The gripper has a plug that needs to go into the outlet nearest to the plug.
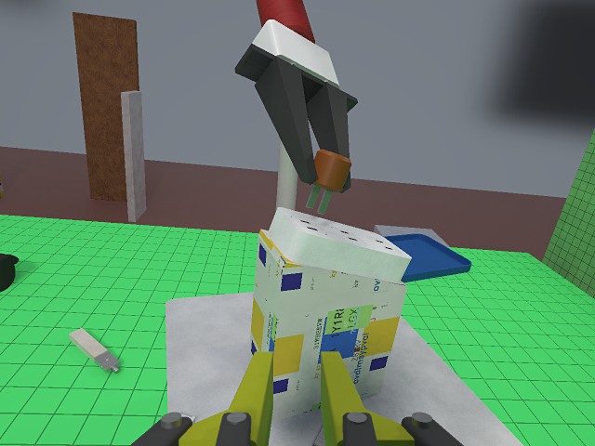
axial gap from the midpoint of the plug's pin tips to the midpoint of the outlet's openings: 11.4 mm
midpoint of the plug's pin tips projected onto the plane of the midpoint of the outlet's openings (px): [308, 225]
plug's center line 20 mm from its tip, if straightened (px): [325, 184]
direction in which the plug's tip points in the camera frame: [-0.34, 0.93, 0.17]

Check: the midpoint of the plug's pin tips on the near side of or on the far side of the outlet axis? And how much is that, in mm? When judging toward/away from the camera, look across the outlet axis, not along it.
Hard to tell from this view: probably between 2.0 mm to the near side and 11.0 mm to the far side. A closer look or another angle would help.
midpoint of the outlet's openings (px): [308, 225]
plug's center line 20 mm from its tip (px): [324, 183]

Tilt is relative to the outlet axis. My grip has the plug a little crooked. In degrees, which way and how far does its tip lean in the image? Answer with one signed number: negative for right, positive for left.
-2°

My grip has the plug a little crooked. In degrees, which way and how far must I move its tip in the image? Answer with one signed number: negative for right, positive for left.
2°

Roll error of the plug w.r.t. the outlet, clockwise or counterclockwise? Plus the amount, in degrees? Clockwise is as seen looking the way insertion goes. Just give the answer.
counterclockwise, 13°

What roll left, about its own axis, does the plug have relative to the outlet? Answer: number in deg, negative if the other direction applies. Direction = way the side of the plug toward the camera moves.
-13
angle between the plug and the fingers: 48°
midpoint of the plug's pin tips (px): [314, 210]
